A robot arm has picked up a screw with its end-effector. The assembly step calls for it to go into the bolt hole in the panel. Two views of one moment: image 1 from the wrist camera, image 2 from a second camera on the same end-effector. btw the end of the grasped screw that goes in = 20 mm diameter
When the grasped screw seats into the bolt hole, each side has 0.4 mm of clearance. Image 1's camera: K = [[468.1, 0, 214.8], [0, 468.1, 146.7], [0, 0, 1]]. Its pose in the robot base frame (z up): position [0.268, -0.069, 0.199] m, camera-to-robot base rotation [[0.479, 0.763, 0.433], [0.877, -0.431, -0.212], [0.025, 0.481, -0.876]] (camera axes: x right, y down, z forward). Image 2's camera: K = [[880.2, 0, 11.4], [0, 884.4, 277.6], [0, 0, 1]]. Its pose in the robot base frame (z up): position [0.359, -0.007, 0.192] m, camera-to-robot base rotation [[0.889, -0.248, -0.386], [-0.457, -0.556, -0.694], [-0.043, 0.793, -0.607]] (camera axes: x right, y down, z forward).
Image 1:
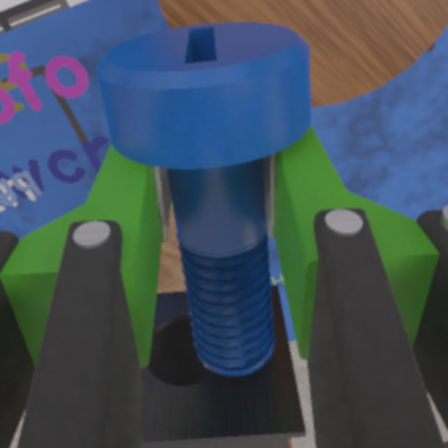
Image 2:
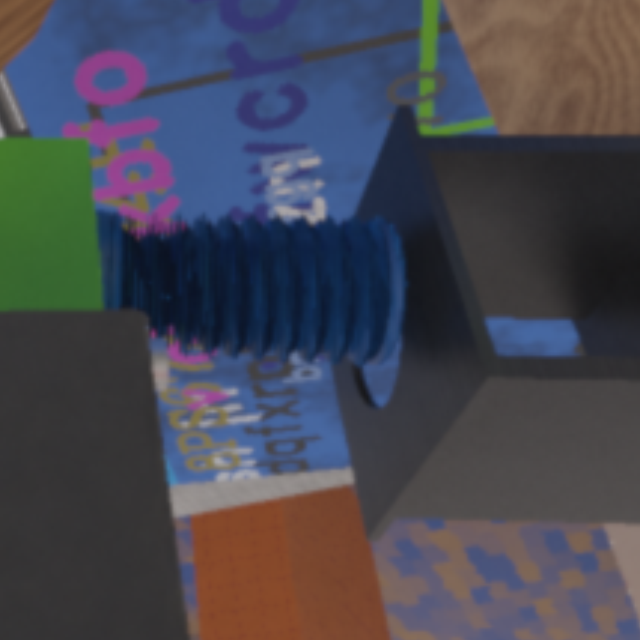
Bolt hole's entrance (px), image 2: (372, 335)
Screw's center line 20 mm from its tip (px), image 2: (226, 286)
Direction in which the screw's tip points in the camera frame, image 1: [0.10, 0.90, 0.43]
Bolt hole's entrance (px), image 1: (186, 347)
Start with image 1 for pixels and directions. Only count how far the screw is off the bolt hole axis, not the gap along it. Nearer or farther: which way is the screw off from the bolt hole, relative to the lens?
Nearer
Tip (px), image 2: (382, 291)
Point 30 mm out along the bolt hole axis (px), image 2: (160, 332)
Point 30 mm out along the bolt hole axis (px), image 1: (173, 257)
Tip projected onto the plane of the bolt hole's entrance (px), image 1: (235, 350)
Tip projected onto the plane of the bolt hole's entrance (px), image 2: (401, 292)
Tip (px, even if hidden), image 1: (235, 343)
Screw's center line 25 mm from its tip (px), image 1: (226, 263)
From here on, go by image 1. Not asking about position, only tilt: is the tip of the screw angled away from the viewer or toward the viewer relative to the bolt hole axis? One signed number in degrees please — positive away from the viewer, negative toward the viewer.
-3
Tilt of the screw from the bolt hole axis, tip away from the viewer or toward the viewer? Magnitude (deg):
Toward, 3°
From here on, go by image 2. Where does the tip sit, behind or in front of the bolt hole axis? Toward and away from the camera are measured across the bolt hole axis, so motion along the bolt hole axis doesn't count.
In front
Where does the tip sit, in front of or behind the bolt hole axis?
In front
